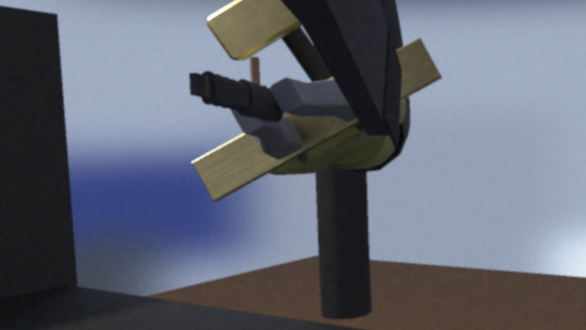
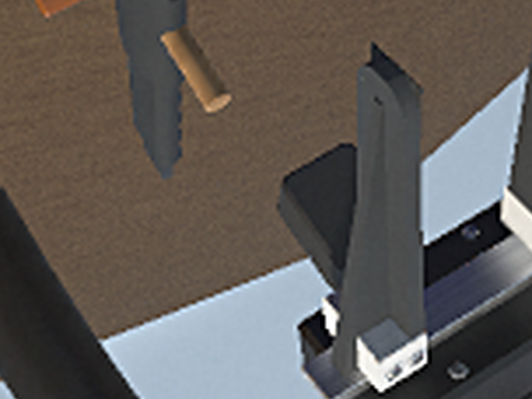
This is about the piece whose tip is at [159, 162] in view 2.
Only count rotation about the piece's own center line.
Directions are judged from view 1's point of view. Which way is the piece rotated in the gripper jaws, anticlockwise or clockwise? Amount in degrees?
clockwise, 27°
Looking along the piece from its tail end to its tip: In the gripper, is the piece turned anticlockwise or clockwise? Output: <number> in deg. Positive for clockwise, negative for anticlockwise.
-27
